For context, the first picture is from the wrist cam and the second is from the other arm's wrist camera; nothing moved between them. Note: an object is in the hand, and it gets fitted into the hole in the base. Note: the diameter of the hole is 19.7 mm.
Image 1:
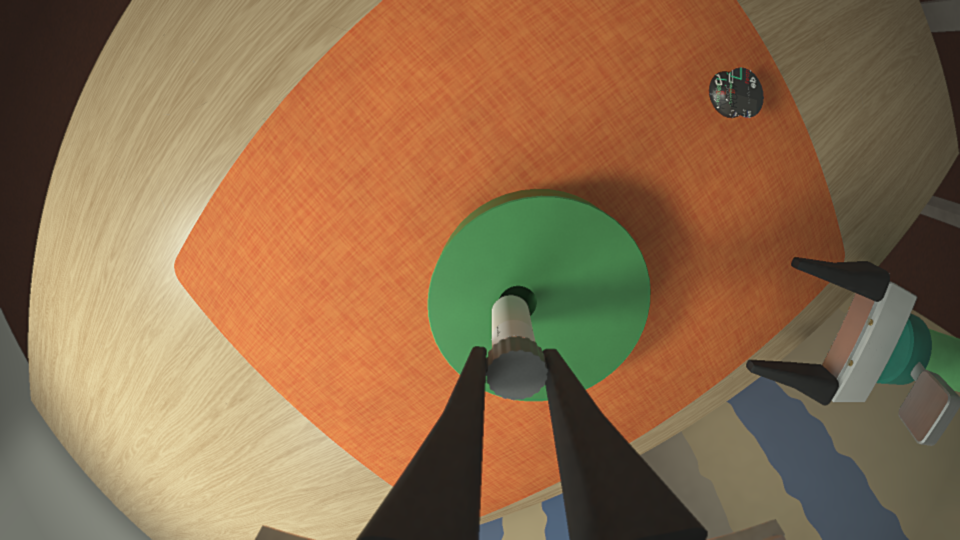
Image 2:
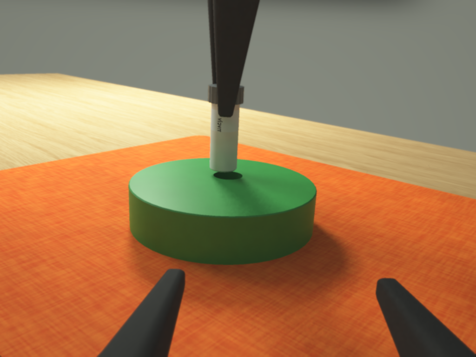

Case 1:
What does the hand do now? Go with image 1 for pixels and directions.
Move the object 4.2 mm right and 2.3 mm to the near side. Then push it straight in.
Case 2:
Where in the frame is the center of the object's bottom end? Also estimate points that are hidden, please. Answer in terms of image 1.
(510, 311)
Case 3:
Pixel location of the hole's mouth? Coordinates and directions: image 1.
(517, 303)
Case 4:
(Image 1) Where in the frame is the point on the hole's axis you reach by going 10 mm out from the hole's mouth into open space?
(518, 312)
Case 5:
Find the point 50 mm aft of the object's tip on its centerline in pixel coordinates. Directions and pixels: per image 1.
(516, 368)
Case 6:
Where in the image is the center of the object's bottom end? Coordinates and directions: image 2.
(223, 168)
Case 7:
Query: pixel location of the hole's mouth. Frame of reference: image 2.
(227, 175)
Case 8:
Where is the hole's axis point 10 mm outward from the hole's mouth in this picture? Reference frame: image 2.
(228, 160)
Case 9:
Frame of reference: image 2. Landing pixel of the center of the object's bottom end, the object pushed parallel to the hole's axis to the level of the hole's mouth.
(222, 173)
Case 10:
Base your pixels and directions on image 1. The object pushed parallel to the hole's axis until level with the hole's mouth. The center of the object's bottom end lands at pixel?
(509, 308)
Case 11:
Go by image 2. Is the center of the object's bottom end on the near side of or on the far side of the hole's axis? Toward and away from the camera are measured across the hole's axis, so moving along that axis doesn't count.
Far side
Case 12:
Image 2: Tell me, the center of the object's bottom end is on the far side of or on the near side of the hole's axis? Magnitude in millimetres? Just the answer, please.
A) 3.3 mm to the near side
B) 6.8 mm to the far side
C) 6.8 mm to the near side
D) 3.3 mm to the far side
D
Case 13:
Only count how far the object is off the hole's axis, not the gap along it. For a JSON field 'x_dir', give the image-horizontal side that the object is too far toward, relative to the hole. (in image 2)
left
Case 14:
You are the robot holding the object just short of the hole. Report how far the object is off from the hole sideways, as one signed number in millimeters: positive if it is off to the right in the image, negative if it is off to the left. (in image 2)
-3.4 mm
